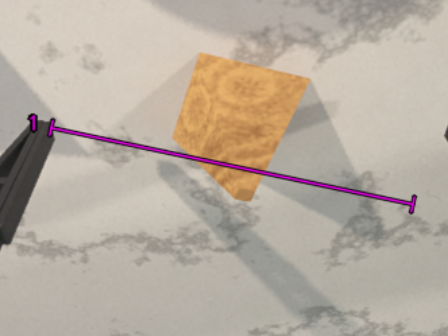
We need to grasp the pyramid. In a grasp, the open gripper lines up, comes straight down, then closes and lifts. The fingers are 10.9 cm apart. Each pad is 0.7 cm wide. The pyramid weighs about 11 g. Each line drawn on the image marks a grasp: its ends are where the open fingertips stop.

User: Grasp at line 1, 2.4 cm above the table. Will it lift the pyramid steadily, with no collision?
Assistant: Yes
